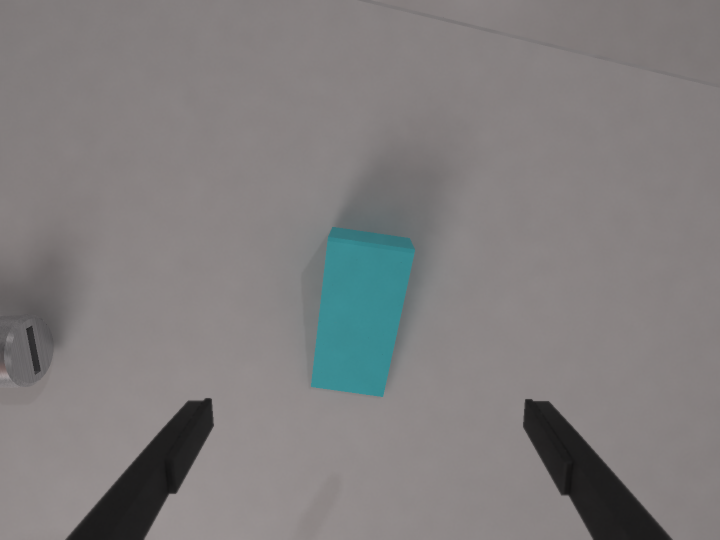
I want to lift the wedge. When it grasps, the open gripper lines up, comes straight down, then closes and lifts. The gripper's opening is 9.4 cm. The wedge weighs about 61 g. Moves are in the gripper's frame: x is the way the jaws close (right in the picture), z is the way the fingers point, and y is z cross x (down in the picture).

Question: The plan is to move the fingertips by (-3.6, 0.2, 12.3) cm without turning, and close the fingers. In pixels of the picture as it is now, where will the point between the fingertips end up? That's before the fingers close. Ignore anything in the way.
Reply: (300, 300)

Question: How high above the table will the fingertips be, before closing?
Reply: 0.6 cm

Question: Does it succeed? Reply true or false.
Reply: false
